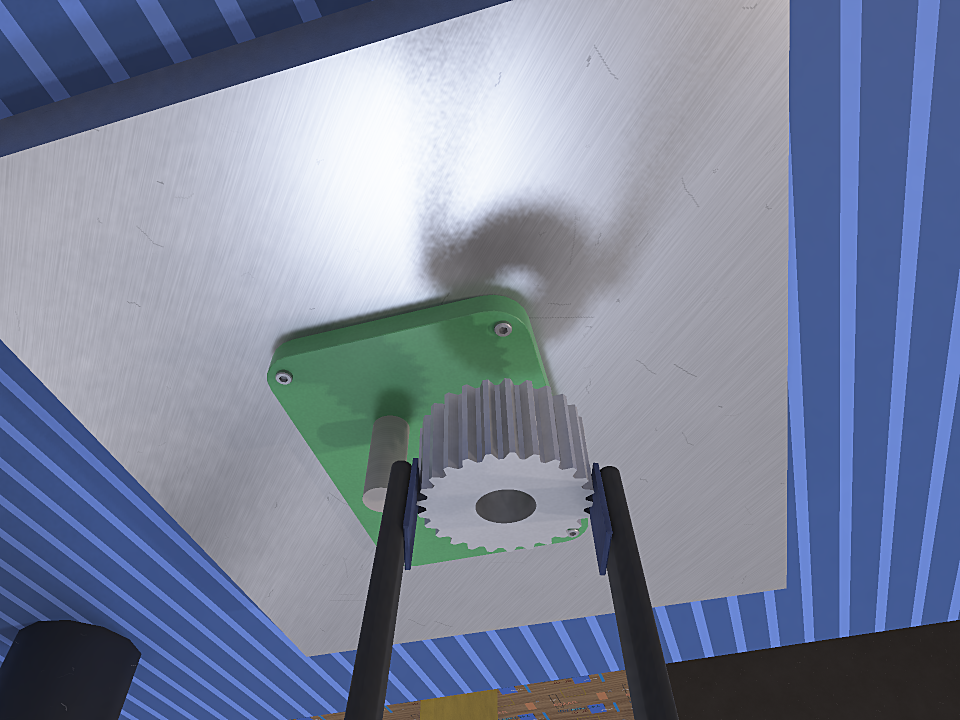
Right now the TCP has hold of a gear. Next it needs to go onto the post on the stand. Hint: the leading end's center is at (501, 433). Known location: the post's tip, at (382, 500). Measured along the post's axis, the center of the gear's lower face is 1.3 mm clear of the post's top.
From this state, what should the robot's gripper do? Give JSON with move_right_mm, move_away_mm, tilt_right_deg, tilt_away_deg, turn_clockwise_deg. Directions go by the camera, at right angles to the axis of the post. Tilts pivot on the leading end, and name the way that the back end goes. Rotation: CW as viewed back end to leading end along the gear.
{"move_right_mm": -25.8, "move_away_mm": 26.4, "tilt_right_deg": -1, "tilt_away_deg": -3, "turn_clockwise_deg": 0}

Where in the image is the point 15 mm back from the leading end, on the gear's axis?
(505, 493)

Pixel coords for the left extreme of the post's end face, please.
(362, 499)

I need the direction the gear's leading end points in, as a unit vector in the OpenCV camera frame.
[-0.02, -0.71, 0.70]

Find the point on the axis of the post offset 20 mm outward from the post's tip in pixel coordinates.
(373, 575)

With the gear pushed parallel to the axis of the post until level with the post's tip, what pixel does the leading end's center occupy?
(501, 429)
